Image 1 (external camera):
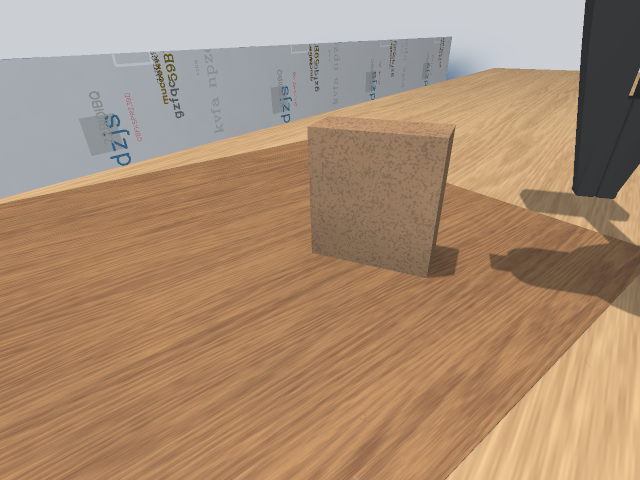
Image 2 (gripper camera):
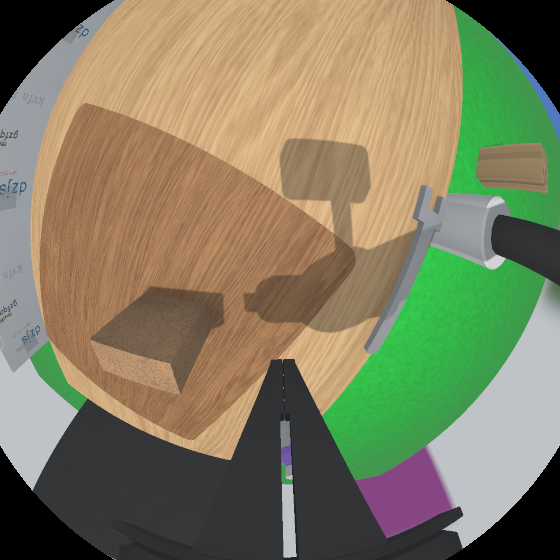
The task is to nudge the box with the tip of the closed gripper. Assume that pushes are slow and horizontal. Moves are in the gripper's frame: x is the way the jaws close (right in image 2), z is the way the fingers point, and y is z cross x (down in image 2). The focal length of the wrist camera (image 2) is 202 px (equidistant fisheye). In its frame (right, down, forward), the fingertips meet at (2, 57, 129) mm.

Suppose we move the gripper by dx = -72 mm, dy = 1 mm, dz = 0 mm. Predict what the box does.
It slides along with almost no turn.

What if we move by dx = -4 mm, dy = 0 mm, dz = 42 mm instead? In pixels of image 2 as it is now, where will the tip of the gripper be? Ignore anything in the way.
(276, 329)

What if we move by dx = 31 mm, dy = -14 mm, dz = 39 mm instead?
(319, 316)

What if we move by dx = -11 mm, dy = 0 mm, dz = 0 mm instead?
(266, 363)
